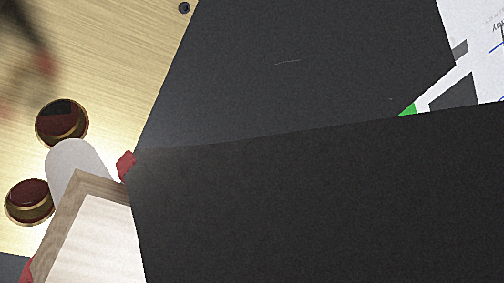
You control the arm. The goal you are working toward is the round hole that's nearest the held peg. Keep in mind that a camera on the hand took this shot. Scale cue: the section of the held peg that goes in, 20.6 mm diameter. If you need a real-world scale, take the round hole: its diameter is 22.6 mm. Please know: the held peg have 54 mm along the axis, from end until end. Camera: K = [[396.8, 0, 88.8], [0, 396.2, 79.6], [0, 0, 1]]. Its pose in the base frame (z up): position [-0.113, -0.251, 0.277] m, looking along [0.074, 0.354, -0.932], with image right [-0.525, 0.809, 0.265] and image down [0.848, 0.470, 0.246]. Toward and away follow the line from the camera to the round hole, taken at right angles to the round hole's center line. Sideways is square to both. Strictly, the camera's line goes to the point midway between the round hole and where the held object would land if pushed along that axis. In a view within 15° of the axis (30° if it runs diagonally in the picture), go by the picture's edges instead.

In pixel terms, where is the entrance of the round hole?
[62, 125]
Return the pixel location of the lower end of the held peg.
[71, 164]
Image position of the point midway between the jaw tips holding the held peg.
[89, 219]
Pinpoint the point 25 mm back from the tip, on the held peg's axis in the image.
[87, 199]
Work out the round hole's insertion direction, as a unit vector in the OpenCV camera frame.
[-0.27, -0.25, 0.93]
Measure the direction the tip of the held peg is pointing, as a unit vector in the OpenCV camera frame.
[-0.24, -0.24, 0.94]
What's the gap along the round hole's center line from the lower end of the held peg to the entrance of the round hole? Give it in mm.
30 mm
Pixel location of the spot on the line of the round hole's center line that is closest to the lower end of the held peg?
[78, 153]
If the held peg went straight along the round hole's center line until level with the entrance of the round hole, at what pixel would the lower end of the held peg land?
[56, 133]
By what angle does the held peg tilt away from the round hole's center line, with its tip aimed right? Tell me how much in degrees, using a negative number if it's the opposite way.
1
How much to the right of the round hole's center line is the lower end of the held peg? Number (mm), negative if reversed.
-4
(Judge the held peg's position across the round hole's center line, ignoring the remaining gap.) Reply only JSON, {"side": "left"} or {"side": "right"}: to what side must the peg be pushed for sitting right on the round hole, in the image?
{"side": "right"}
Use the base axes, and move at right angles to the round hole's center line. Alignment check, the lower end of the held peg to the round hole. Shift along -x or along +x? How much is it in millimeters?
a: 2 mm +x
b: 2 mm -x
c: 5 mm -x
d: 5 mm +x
c
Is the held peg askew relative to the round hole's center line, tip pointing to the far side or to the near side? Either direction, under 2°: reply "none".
none
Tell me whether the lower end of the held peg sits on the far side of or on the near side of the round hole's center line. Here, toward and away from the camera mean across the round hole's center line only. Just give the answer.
Far side
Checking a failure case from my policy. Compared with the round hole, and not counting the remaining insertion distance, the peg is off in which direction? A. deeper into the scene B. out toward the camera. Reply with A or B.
A
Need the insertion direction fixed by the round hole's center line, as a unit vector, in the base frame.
[0.00, 0.00, -1.00]
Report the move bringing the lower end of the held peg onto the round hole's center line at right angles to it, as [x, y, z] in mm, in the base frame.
[-4.7, 0.2, 0.0]
